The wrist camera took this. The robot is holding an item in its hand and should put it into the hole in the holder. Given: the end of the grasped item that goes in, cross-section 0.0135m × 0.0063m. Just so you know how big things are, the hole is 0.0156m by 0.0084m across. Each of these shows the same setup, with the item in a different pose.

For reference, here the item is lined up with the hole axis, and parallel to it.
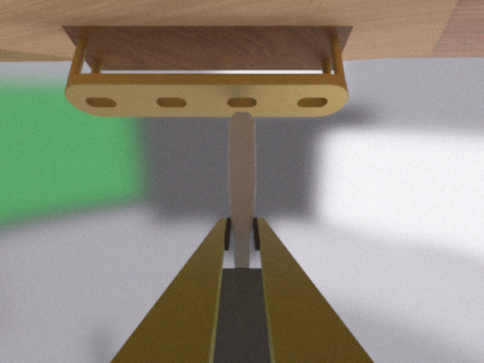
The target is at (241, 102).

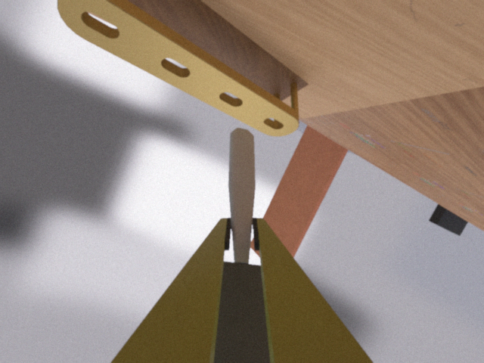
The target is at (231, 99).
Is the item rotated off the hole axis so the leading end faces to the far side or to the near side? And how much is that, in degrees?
far side, 14 deg
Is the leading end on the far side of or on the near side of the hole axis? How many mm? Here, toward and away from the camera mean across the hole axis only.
near side, 2 mm
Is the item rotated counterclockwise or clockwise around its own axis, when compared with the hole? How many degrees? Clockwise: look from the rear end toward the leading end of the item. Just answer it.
counterclockwise, 25 deg
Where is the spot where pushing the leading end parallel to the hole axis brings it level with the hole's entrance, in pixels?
(243, 98)
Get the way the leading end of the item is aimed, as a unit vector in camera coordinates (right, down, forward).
[0.00, -0.81, 0.59]

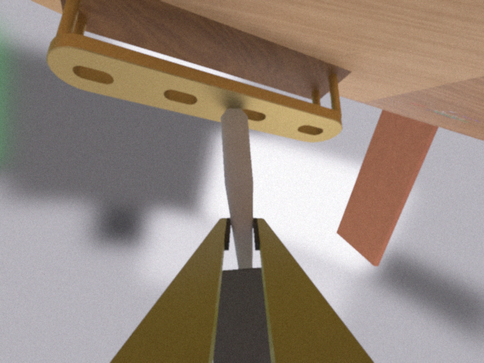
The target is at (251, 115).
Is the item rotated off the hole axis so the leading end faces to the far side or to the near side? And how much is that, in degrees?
near side, 3 deg
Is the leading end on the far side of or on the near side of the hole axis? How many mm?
near side, 5 mm
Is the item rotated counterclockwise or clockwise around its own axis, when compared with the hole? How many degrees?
counterclockwise, 18 deg
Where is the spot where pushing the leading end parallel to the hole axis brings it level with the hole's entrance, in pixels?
(233, 109)
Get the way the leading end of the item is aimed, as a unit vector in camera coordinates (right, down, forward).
[-0.07, -0.95, 0.29]

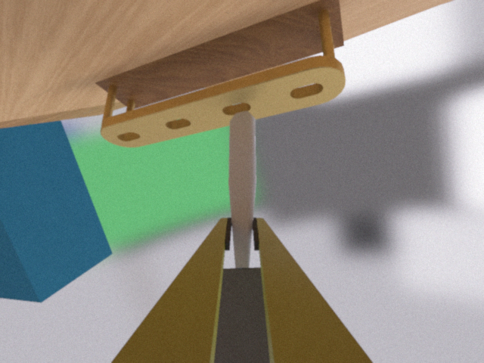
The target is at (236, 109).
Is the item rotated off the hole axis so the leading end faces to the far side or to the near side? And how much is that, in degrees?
0 deg
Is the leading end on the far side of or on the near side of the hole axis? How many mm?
near side, 2 mm
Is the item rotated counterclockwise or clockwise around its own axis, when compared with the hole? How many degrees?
counterclockwise, 1 deg
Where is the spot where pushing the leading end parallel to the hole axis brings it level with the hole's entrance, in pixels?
(242, 106)
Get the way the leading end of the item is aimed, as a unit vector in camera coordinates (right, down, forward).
[0.00, -0.93, 0.36]

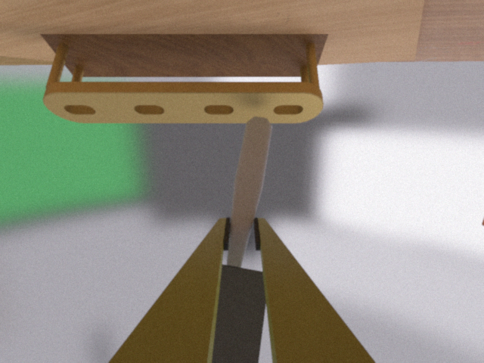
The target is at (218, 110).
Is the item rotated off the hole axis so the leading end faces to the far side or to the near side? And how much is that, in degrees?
far side, 4 deg
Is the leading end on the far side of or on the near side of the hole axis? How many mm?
0 mm
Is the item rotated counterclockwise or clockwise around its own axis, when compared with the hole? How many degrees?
0 deg
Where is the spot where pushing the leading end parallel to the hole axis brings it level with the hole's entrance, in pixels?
(260, 110)
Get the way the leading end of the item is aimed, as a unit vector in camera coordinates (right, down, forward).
[0.17, -0.90, 0.41]

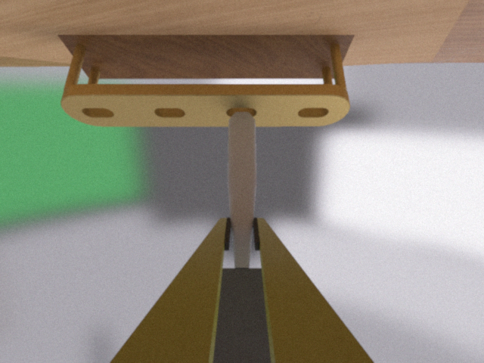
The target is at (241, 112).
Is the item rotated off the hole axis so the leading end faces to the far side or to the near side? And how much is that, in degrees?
0 deg
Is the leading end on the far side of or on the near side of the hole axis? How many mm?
0 mm
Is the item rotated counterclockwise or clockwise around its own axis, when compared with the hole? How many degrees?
0 deg
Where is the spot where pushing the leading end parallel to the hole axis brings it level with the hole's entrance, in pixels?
(241, 113)
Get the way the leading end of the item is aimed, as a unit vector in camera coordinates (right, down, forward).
[0.00, -0.93, 0.36]
